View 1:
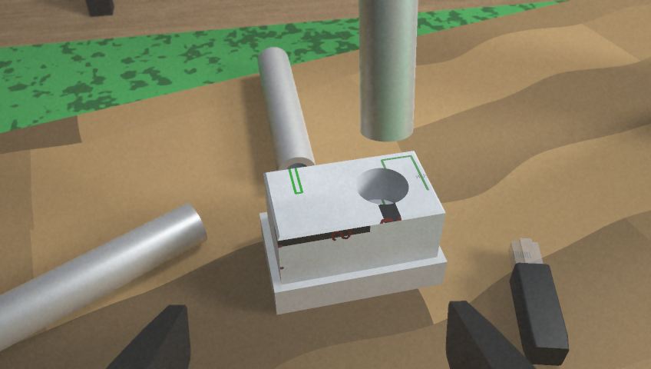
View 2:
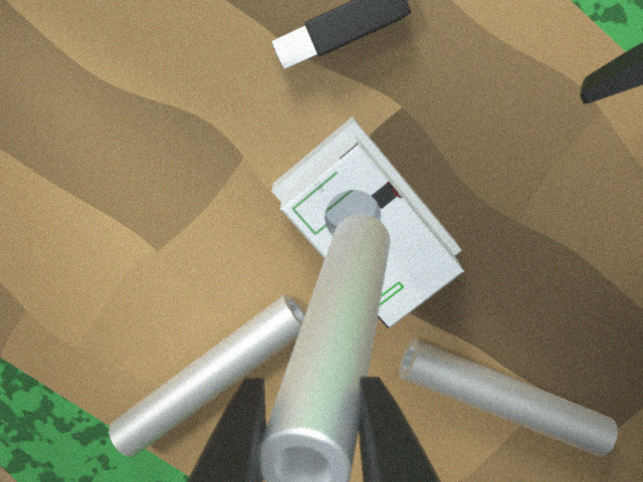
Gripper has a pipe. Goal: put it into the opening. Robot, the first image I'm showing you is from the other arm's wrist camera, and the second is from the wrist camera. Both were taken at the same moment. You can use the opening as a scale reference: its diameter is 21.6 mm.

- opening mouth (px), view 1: (382,185)
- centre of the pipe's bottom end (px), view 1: (386,130)
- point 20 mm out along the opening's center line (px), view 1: (385,147)
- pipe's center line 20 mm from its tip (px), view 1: (387,78)
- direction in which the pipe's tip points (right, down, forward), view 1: [0.04, 0.87, 0.50]
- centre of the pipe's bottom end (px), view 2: (361,240)
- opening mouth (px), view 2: (352,217)
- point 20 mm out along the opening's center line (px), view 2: (356,232)
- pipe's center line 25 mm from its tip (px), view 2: (352,275)
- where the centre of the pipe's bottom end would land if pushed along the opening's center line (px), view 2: (355,216)
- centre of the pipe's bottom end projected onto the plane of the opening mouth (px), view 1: (381,187)

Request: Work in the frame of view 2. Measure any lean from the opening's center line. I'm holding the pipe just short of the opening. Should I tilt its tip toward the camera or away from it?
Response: Away from the camera.

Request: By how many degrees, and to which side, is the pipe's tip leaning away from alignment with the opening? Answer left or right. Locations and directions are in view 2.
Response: 12 degrees, right

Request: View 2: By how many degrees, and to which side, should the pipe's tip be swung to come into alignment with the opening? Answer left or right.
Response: 12 degrees, left

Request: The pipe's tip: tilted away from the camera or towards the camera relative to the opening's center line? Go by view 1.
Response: towards

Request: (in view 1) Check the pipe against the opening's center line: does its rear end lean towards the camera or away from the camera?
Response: away
